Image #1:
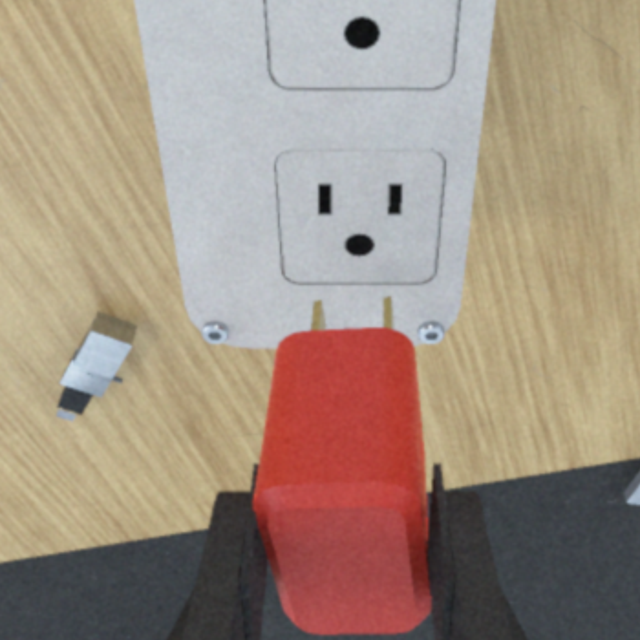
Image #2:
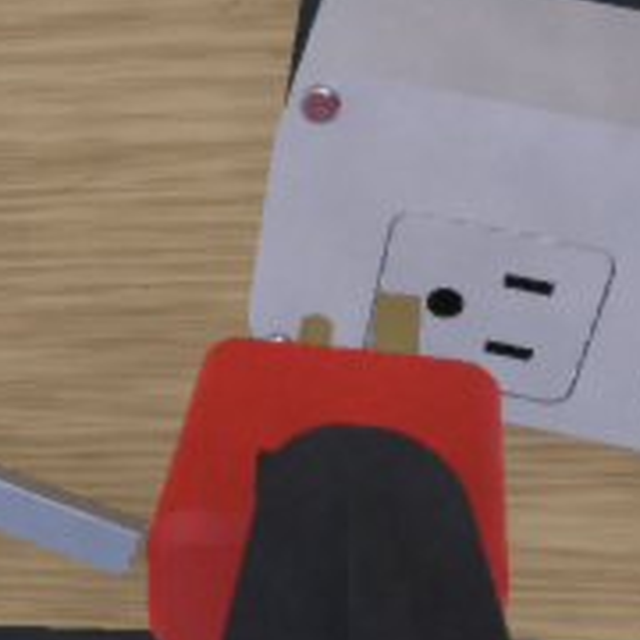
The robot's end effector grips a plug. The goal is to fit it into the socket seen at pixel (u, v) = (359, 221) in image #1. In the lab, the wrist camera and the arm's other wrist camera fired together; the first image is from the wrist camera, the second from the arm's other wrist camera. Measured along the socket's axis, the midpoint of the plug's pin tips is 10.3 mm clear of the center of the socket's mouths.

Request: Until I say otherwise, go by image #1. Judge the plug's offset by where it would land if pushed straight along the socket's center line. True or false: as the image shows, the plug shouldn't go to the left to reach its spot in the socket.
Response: True
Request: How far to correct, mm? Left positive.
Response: -1 mm
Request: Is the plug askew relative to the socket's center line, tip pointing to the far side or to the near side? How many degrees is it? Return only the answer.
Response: Far side, 1 degree
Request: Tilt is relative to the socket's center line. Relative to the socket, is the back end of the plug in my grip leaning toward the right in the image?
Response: No
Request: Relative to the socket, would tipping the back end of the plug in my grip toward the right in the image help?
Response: Yes
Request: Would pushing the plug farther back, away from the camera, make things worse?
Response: Yes
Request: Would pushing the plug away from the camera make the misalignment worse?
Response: Yes
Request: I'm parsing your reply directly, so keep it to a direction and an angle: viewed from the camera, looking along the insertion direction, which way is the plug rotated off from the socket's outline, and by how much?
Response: counterclockwise 6°
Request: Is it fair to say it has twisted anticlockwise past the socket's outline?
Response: Yes
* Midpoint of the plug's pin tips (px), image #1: [357, 329]
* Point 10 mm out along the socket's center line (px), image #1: [360, 257]
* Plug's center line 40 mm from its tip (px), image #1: [348, 524]
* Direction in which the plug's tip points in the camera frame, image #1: [0.04, -0.58, 0.81]
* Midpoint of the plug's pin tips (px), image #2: [358, 329]
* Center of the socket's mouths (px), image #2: [484, 311]
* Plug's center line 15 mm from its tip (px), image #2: [349, 402]
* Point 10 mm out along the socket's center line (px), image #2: [483, 356]
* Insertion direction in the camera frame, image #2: [0.13, -0.47, 0.87]
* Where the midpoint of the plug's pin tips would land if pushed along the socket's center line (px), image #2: [366, 284]
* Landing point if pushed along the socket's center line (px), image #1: [356, 290]
